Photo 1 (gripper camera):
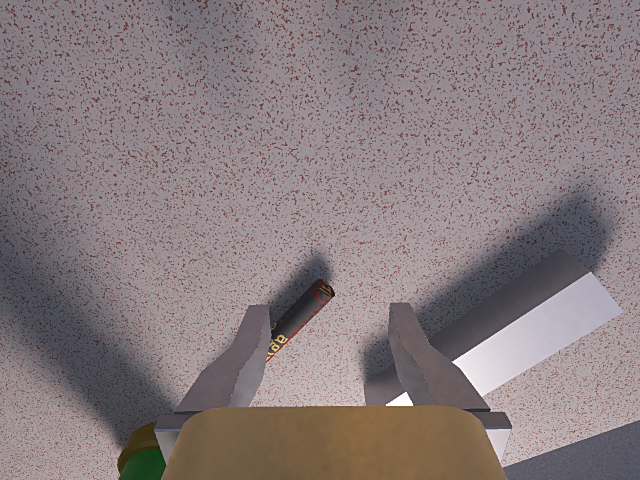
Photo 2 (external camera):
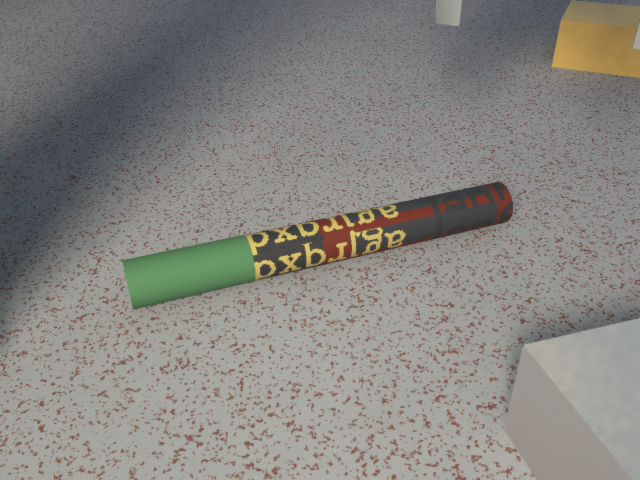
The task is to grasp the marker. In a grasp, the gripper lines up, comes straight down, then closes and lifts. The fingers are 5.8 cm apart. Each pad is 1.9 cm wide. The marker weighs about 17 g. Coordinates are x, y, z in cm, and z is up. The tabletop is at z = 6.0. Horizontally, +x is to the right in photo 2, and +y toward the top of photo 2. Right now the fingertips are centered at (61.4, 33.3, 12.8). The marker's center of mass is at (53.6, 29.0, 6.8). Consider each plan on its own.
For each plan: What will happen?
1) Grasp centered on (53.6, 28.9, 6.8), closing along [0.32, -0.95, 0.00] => It's held firmly, and lifts cleanly.
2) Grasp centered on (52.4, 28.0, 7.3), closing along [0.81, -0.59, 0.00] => It slips out of the fingers as they lift.
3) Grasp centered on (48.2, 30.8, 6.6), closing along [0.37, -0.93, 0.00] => A finger hits the marker on the way in.
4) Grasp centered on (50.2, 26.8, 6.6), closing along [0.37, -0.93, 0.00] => It's held firmly, and lifts cleanly.
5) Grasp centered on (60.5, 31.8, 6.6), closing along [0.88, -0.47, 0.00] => It slips out as the fingers close.
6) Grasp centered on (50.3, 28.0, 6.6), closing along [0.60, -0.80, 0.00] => It's held firmly, and lifts cleanly.
